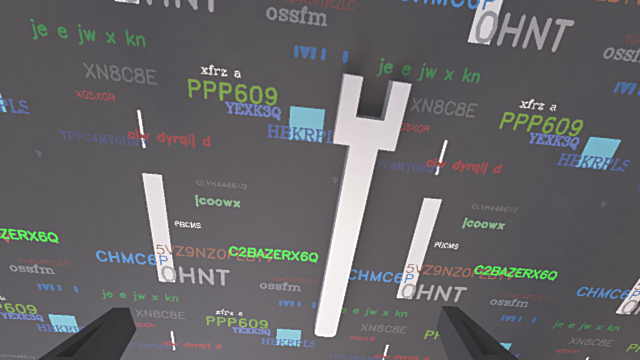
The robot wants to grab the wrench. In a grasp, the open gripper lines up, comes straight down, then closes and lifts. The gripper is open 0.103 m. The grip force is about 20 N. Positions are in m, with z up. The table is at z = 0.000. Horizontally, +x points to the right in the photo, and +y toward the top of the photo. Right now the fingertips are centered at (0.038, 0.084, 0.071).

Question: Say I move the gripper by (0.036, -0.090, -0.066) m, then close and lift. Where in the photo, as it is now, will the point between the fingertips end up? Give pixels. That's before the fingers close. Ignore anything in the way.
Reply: (355, 331)

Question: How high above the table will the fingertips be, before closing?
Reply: 0.005 m

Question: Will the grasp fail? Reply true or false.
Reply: false
